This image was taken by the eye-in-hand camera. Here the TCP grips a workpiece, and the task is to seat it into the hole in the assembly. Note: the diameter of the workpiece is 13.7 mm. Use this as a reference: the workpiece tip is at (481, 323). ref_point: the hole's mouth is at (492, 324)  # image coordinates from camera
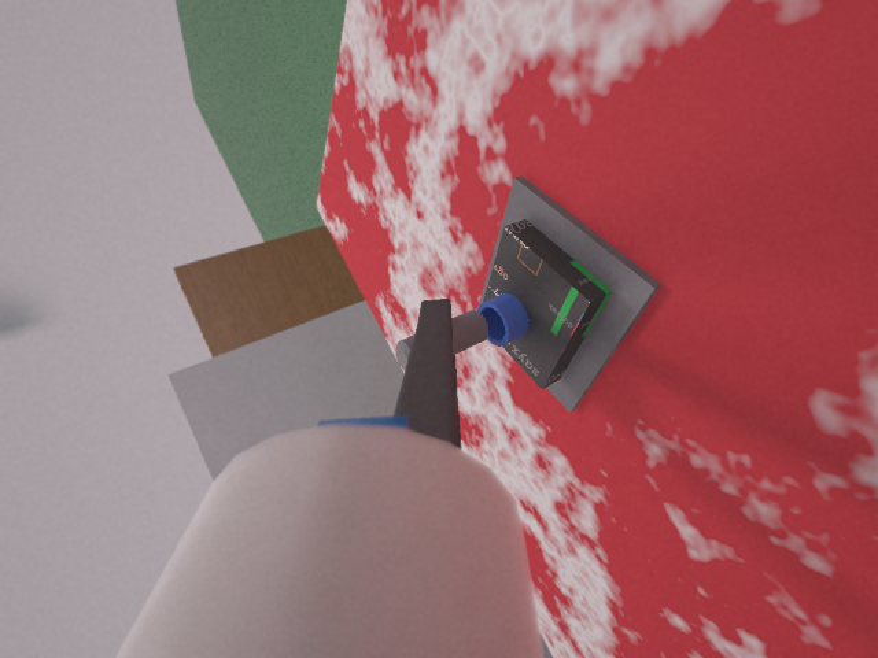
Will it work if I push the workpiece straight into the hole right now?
No. Move the workpiece 2 mm down in the image and 5 mm closer to the camera. Then push it straight in.
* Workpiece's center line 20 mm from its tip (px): (441, 341)
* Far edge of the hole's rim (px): (483, 328)
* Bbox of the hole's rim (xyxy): [481, 308, 504, 340]
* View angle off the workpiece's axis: 58°
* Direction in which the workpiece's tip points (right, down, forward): [0.82, -0.36, 0.46]
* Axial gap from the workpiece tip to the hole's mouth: 1 mm
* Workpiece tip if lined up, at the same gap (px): (489, 325)
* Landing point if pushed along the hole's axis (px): (483, 322)
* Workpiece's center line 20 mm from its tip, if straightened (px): (441, 342)
